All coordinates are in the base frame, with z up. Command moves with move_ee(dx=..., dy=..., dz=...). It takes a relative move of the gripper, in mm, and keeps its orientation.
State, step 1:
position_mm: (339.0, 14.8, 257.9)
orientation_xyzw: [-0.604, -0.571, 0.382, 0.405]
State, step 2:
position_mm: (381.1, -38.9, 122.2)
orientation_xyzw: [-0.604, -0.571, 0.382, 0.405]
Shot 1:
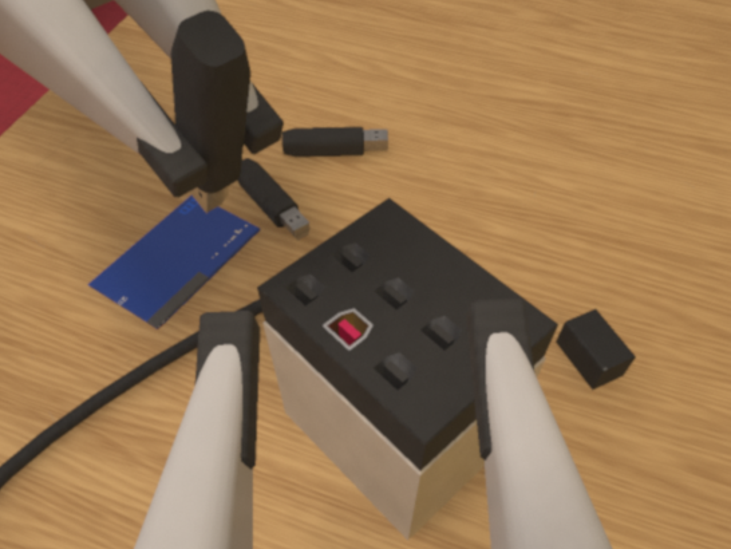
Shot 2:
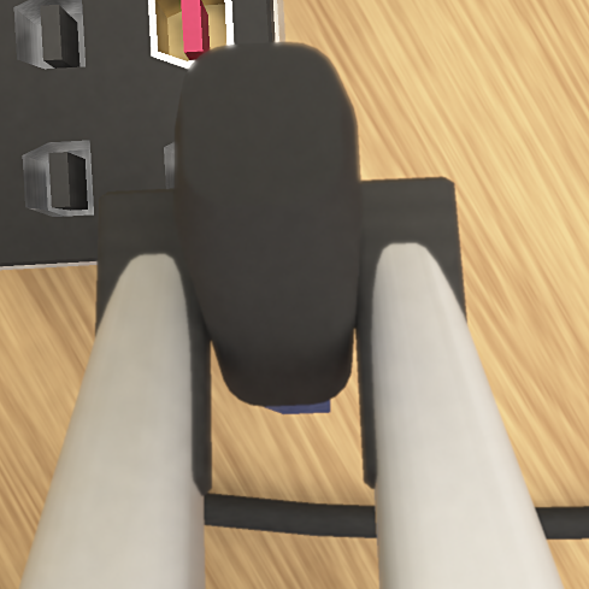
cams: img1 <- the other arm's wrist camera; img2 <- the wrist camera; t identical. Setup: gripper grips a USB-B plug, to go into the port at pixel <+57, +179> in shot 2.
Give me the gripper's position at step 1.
(339.0, 14.8, 257.9)
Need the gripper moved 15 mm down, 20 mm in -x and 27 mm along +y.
move_ee(dx=-20.0, dy=27.0, dz=-15.0)
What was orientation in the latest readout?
[-0.604, -0.571, 0.382, 0.405]
